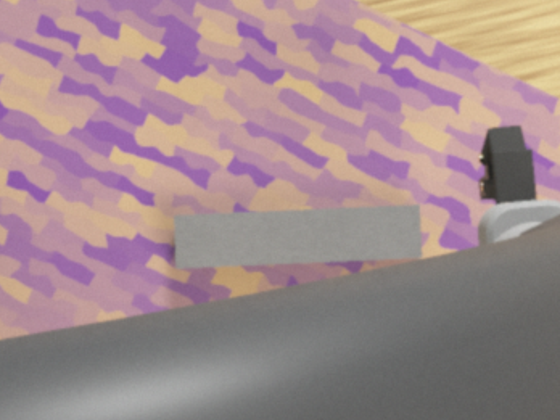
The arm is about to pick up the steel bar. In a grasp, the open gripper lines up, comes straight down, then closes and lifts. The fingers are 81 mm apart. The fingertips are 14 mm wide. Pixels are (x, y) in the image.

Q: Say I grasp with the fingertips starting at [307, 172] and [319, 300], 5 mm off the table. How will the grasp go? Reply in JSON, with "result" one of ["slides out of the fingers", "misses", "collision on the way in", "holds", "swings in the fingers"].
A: {"result": "holds"}
